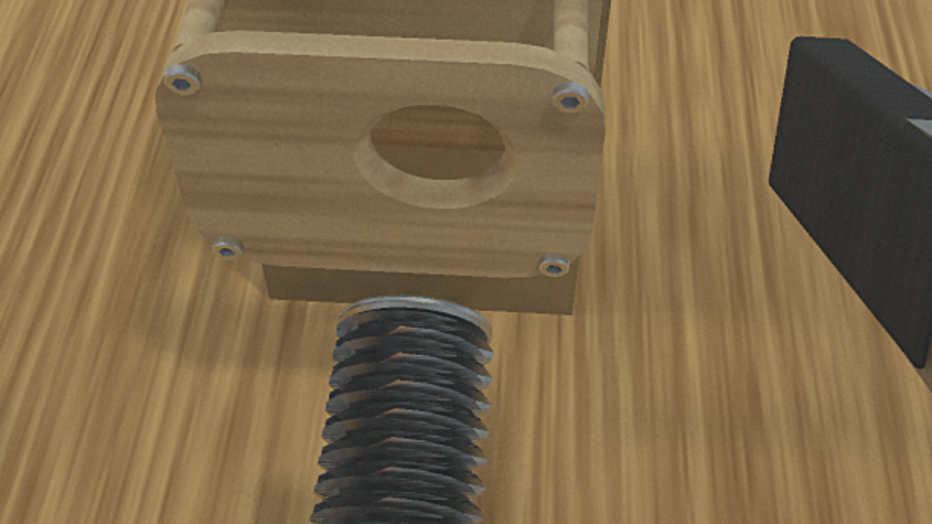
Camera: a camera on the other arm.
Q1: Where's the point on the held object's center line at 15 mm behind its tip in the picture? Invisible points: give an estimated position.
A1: x=404, y=444

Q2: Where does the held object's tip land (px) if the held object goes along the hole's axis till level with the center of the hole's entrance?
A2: x=437, y=122

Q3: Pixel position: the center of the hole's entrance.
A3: x=436, y=159

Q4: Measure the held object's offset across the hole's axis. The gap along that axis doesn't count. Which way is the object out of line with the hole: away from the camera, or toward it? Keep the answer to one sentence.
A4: It is out of line toward the camera.

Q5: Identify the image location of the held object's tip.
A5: x=416, y=323

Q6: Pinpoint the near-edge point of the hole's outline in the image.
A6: x=440, y=114

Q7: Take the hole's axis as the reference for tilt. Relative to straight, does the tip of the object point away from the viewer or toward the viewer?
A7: toward

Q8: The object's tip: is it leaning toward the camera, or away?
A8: toward

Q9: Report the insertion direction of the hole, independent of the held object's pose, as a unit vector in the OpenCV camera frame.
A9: [0.06, -0.74, 0.67]

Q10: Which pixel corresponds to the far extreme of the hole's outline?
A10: x=431, y=200

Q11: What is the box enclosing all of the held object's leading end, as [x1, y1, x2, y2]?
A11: [343, 294, 488, 349]
